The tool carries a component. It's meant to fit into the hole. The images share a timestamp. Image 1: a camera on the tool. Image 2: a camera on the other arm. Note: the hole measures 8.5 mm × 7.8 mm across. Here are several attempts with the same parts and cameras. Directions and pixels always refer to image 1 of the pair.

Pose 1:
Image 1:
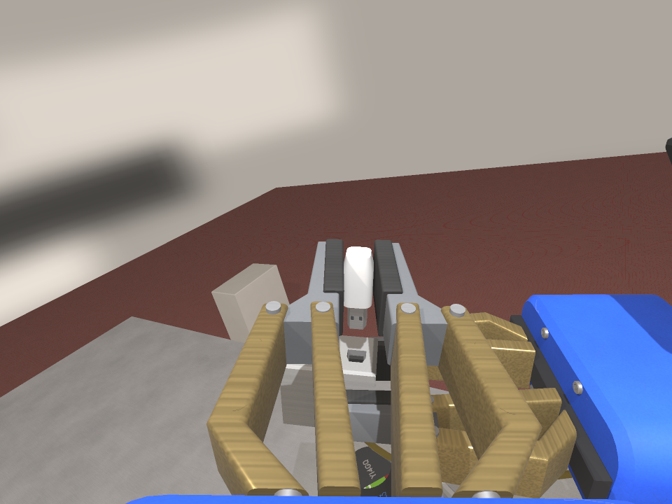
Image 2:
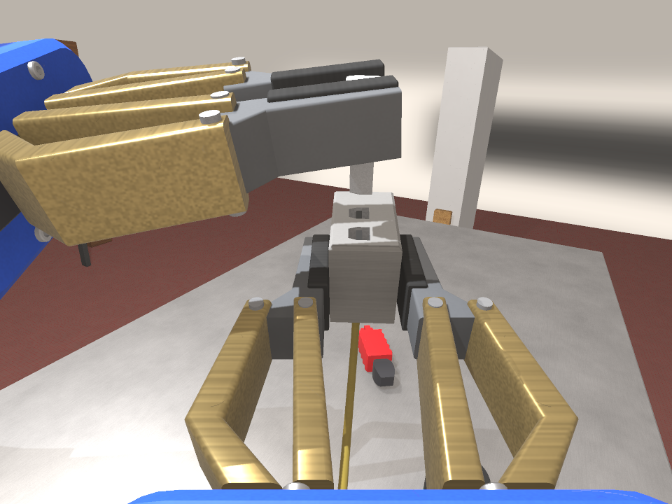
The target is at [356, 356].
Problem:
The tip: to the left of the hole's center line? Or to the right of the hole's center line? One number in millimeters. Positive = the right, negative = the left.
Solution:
-0.2
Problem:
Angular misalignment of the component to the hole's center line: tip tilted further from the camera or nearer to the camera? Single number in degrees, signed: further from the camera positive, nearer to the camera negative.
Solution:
0
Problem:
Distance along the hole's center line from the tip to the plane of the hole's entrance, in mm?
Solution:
17.5 mm

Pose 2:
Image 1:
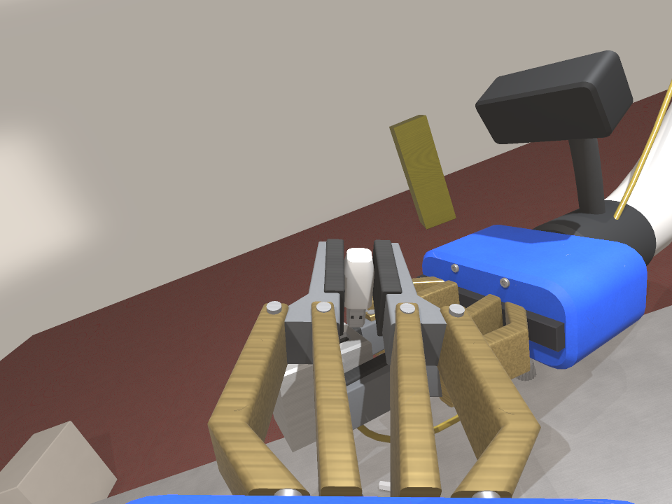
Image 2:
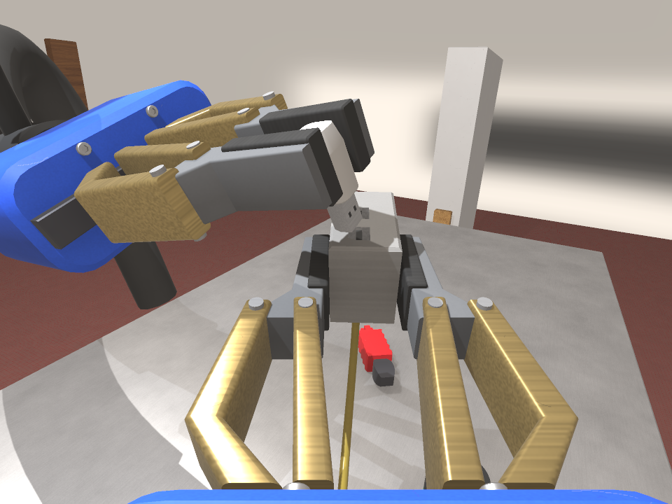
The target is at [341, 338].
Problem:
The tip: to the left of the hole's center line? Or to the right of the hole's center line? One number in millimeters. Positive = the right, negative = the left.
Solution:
7.3
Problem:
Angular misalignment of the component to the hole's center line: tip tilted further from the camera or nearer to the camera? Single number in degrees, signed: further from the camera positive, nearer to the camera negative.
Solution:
16
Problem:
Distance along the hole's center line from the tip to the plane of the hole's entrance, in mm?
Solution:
7.3 mm
